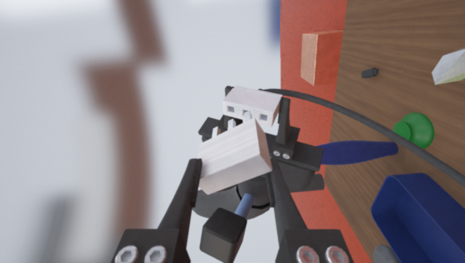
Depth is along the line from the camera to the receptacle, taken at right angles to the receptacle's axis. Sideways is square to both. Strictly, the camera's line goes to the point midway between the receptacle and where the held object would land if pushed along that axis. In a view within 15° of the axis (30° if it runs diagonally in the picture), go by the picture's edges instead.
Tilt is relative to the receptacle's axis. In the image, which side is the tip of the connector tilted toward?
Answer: Left

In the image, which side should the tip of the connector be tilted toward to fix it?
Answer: Right

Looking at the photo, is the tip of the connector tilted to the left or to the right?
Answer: To the left.

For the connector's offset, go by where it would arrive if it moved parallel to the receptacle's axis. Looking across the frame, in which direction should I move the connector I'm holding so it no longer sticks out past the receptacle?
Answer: To the right.

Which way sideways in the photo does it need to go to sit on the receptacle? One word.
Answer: right

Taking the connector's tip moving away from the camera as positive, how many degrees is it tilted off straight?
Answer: 16.1°

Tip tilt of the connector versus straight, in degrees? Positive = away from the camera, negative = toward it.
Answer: +16.1°

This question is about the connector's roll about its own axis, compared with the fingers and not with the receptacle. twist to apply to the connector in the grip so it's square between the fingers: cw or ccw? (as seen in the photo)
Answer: cw

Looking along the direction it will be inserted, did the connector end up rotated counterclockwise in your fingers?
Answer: Yes

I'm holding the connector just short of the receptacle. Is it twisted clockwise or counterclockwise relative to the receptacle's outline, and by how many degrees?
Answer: Counterclockwise, 30.8 degrees.

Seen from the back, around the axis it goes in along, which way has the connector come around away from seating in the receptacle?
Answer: Counterclockwise

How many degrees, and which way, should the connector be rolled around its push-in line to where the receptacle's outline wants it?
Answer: 30.8° clockwise.
